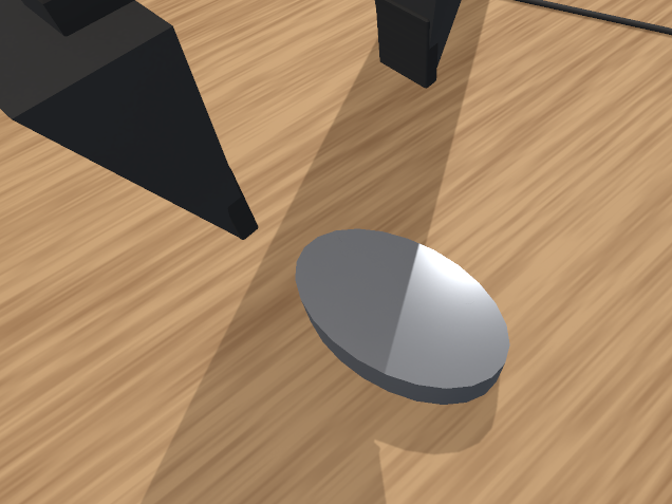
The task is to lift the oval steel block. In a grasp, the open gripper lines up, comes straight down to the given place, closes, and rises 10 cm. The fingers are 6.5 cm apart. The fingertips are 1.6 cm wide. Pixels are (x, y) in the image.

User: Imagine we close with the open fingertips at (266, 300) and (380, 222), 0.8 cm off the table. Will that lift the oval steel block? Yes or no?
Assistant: No
